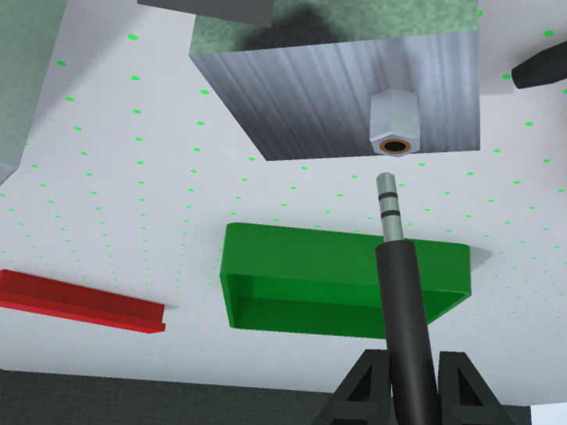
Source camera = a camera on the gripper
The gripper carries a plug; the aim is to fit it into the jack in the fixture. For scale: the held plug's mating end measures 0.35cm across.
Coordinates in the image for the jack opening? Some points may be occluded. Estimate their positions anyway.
(395, 146)
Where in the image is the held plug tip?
(385, 175)
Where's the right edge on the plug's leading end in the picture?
(391, 174)
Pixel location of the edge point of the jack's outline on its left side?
(384, 146)
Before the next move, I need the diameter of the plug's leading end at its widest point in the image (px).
13
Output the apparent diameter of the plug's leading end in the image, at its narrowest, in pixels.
6
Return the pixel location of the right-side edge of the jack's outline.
(405, 146)
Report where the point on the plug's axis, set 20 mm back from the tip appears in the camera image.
(399, 280)
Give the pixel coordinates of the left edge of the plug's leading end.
(378, 176)
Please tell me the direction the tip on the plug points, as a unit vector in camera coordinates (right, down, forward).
[-0.11, -0.91, 0.39]
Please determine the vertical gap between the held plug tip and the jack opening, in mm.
5
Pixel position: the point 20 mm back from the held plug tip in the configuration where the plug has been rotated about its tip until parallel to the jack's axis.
(382, 281)
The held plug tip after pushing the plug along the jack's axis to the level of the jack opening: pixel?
(385, 149)
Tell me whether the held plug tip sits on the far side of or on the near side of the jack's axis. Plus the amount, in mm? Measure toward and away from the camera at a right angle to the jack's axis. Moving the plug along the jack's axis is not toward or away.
1 mm to the far side
